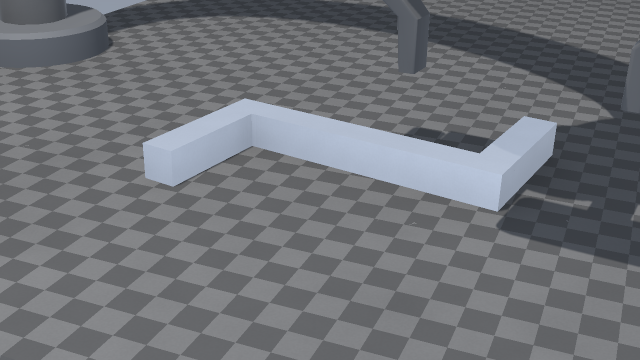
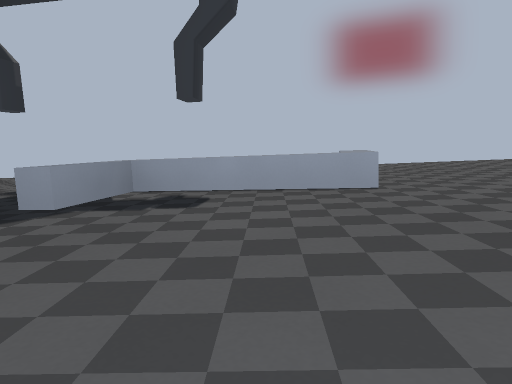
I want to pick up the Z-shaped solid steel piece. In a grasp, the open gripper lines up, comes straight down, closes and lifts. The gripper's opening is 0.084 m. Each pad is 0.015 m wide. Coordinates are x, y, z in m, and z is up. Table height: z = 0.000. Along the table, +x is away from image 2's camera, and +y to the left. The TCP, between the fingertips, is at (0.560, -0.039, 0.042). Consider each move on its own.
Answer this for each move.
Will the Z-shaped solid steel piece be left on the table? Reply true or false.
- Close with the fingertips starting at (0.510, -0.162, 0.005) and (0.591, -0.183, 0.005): true
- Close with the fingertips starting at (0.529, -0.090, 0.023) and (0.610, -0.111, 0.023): true
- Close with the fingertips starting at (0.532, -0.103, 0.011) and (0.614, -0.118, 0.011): false
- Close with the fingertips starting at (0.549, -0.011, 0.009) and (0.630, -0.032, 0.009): true
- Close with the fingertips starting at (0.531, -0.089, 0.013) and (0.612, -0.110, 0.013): false
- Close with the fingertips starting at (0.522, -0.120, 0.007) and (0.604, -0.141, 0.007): false
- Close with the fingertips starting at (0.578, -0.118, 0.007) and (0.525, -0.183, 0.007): true
